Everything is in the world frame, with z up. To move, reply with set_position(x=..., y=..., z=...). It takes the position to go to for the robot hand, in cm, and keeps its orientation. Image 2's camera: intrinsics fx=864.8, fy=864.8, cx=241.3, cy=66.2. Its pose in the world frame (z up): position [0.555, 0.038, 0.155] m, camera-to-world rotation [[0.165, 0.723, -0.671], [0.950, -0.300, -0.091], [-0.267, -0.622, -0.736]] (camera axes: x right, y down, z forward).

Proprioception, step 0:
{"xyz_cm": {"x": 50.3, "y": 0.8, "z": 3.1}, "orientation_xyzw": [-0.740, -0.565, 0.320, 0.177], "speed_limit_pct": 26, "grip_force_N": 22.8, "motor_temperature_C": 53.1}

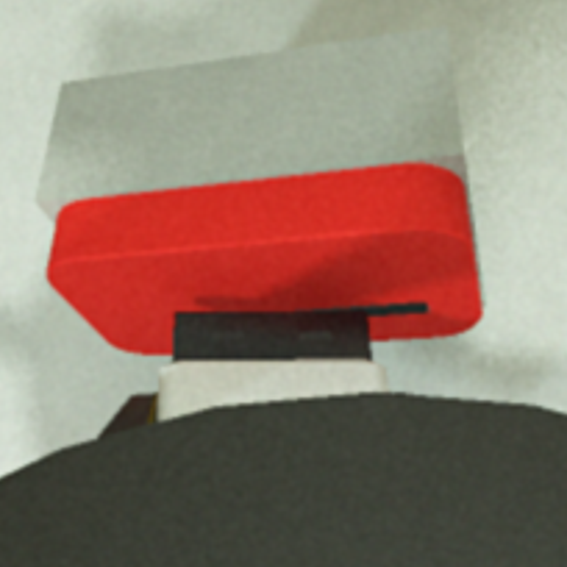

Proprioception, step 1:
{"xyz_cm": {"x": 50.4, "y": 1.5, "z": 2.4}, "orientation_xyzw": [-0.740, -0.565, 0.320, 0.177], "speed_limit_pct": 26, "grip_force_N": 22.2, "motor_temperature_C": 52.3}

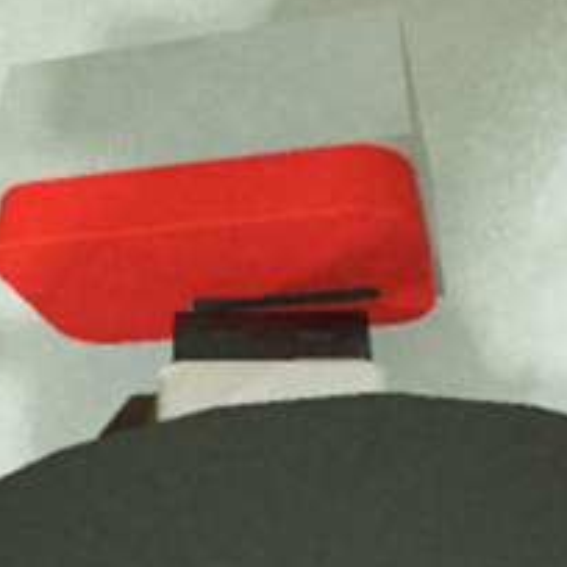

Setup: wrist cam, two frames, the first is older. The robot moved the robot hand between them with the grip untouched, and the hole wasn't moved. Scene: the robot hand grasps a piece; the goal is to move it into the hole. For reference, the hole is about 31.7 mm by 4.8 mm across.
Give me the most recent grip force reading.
22.2 N
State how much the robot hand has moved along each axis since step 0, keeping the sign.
{"x": 0.1, "y": 0.7, "z": -0.7}
